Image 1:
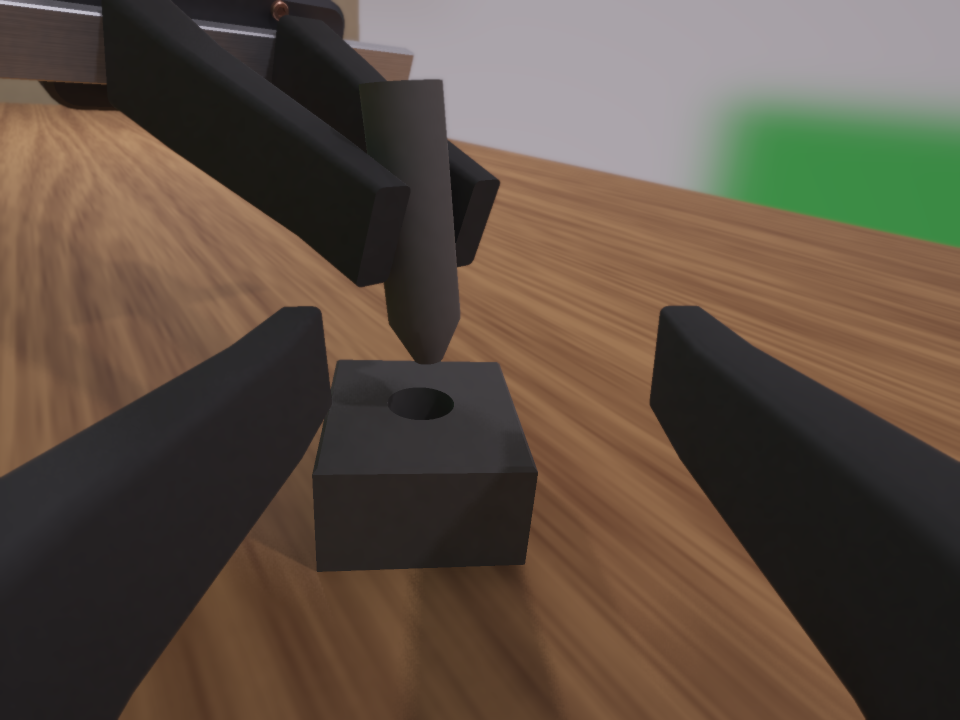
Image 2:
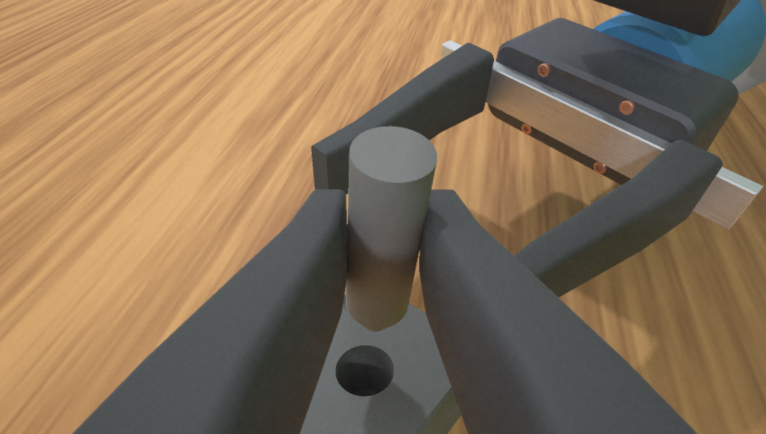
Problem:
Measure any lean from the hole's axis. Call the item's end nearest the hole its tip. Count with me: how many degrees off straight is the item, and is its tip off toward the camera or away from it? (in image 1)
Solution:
2 degrees, toward the camera.

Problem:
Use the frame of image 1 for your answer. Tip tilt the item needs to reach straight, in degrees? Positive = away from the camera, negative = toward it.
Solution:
+2°

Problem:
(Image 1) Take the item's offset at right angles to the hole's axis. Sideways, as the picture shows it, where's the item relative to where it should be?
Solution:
Too far right

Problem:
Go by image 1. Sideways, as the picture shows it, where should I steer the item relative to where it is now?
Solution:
Further left

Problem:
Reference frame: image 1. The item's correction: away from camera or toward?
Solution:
Away from the camera.

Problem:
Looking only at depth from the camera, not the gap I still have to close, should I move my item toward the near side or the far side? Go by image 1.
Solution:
Toward the far side.

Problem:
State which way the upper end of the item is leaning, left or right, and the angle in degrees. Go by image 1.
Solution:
Left, 8 degrees
